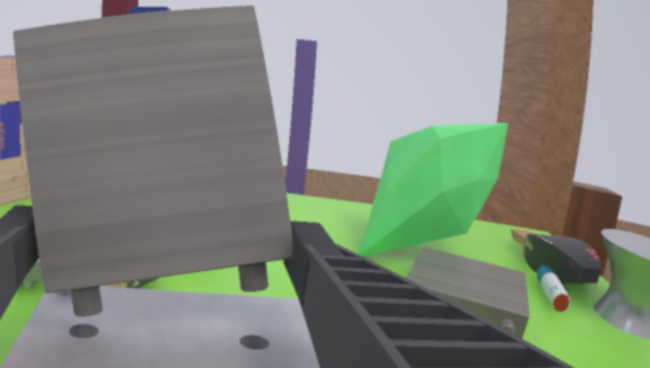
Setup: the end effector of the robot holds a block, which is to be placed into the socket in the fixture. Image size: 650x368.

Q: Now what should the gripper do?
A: Swing the block's back end 11 deg right and 17 deg to the near side, pivoting on its bottom. Roll it 9 deg clockwise, as seen from its back end. Shift the block 5.2 mm to the near side. Then slide it straight in.
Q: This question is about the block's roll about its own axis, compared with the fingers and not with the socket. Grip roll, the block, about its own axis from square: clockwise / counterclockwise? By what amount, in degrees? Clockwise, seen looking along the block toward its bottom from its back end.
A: counterclockwise, 7 deg
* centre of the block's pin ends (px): [173, 302]
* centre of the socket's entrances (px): [168, 337]
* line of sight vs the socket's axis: 61 deg
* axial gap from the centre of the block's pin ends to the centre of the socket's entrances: 6.4 mm
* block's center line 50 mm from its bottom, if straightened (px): [184, 85]
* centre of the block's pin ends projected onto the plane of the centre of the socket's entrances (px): [171, 326]
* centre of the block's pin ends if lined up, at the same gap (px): [170, 312]
